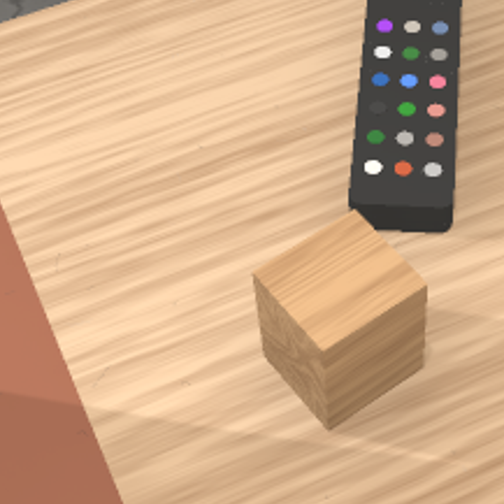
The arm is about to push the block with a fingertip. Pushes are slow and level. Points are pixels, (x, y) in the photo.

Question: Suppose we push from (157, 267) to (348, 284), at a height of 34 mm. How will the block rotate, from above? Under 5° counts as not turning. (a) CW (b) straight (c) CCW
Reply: a
